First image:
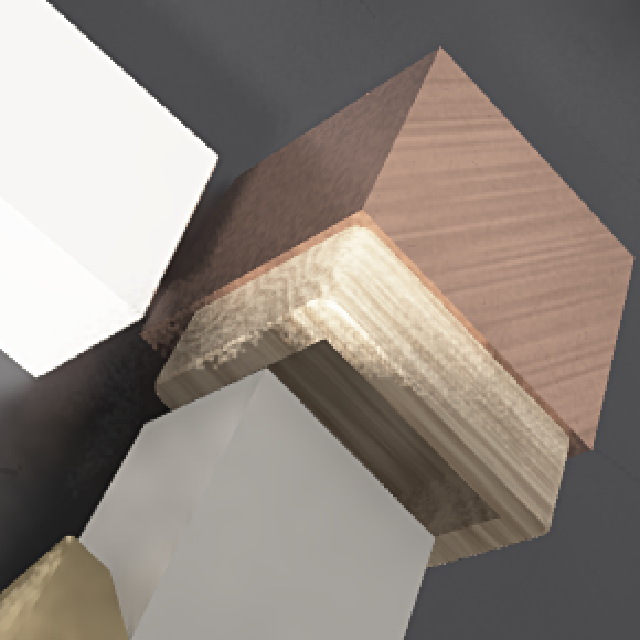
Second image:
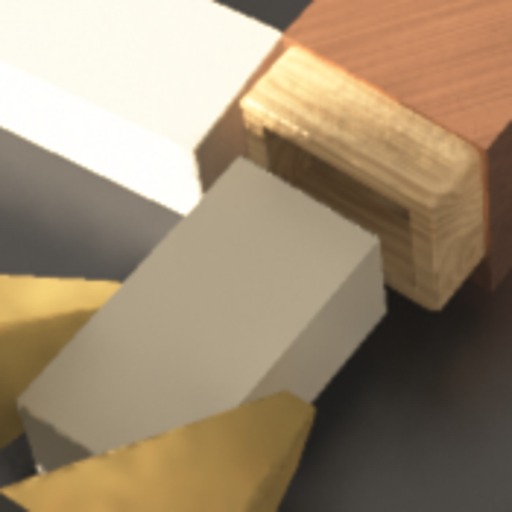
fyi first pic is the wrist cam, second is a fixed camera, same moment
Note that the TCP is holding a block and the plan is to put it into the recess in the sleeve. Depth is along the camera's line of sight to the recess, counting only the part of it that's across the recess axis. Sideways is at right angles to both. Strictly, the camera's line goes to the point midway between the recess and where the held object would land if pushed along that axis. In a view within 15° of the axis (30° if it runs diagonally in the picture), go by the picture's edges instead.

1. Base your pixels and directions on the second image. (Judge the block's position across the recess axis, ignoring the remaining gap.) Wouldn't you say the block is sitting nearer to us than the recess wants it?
No
